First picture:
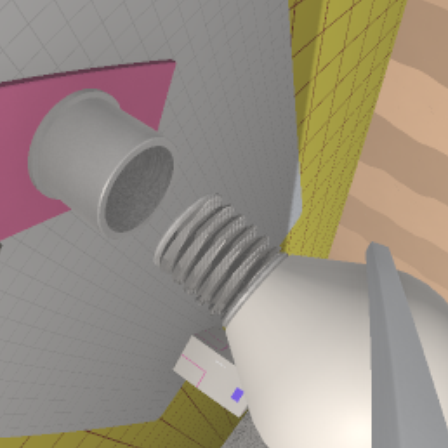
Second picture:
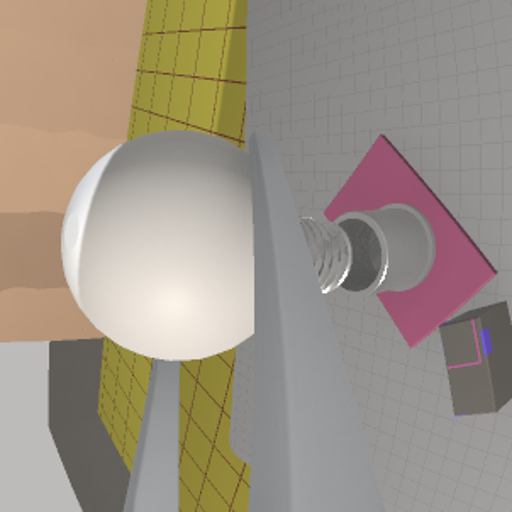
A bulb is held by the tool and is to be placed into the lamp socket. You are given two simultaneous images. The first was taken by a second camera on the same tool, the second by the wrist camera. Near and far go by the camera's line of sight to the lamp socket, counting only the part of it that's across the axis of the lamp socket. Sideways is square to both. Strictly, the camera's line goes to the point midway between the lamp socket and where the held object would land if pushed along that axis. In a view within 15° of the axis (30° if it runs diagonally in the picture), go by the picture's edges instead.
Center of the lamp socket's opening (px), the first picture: [140, 190]
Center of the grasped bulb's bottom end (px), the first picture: [185, 227]
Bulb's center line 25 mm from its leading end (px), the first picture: [255, 290]
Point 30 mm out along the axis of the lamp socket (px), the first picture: [225, 247]
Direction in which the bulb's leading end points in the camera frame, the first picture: [-0.76, -0.64, 0.10]
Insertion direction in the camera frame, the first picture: [-0.84, -0.51, 0.21]
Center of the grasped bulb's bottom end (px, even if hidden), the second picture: [322, 257]
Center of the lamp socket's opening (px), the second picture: [352, 255]
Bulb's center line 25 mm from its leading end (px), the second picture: [272, 254]
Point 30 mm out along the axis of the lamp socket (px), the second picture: [291, 264]
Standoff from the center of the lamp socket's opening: 1.71 cm
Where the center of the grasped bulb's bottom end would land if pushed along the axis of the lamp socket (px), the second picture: [355, 252]
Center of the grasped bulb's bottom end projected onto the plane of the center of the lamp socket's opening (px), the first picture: [139, 195]
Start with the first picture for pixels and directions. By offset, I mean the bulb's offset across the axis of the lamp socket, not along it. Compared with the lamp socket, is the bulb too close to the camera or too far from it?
Too far
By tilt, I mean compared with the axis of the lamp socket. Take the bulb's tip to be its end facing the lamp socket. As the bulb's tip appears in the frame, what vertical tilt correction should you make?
Tip tilted down
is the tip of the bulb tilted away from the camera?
no
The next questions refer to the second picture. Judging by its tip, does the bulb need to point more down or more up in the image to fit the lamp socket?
up
